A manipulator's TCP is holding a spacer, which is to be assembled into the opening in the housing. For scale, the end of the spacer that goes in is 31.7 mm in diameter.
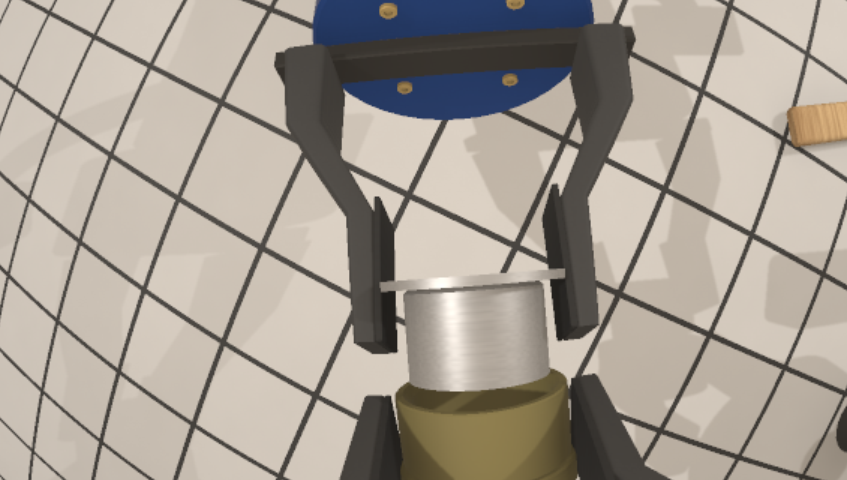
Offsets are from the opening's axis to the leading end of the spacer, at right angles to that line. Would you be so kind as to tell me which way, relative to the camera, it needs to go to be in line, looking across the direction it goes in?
Away from the camera

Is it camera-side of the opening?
Yes.

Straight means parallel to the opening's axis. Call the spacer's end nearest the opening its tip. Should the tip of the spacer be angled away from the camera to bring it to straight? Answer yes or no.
yes

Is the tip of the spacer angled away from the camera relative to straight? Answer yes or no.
no

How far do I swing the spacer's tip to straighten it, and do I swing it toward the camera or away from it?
5°, away from the camera
